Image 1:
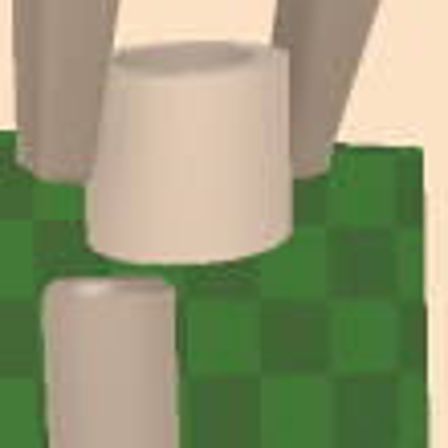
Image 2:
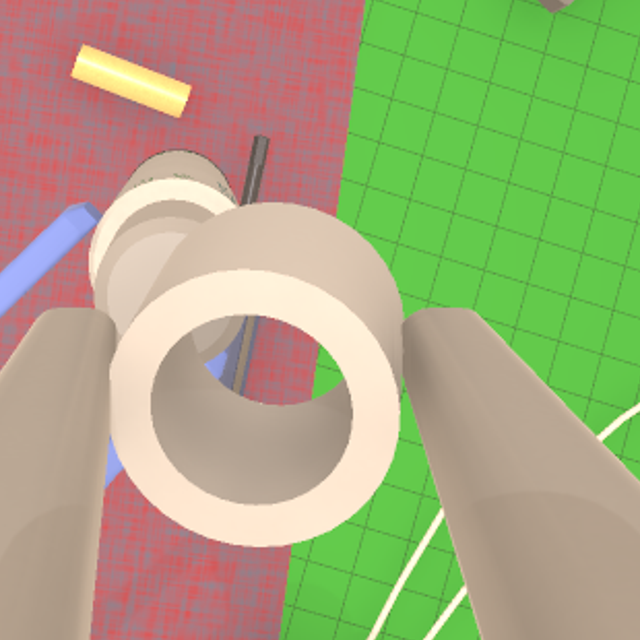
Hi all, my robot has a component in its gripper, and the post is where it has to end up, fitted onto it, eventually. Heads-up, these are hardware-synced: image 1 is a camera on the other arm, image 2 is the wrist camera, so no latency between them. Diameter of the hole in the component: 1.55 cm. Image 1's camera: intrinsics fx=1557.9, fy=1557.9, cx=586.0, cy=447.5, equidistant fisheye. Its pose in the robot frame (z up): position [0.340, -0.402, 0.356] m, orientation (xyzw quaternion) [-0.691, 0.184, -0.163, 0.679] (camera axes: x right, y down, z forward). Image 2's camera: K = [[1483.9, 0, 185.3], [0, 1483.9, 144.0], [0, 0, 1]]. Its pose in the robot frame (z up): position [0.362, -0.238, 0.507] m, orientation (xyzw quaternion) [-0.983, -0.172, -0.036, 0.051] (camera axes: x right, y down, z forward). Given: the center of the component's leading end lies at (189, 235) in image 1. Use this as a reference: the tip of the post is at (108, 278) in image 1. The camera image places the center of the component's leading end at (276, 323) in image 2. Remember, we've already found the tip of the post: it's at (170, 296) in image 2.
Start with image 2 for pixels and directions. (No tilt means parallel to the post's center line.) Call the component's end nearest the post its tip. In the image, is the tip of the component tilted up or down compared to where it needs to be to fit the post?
up
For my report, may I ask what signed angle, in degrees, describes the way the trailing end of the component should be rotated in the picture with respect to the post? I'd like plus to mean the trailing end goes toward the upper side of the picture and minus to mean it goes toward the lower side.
+11°
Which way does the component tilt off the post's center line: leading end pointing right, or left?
right
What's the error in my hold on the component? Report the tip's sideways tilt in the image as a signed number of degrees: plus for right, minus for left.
9°
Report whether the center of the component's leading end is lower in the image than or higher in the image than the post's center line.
lower
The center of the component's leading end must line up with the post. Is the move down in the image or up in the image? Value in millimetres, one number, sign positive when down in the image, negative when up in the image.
-1.9
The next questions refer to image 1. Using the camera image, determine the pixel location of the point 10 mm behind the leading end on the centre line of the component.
(186, 146)
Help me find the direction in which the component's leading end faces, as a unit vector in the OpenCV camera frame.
[-0.04, 0.91, 0.40]
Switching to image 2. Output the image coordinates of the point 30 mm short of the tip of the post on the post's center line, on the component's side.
(166, 351)
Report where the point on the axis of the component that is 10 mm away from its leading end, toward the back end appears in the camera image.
(264, 364)
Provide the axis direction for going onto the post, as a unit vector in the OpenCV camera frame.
[0.00, -0.03, 1.00]
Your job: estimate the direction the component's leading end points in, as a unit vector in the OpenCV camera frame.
[0.16, -0.22, 0.96]
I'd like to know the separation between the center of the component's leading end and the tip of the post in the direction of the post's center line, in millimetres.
4.2
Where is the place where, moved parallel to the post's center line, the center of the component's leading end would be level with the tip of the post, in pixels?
(273, 316)
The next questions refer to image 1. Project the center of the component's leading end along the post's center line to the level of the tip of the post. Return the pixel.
(190, 274)
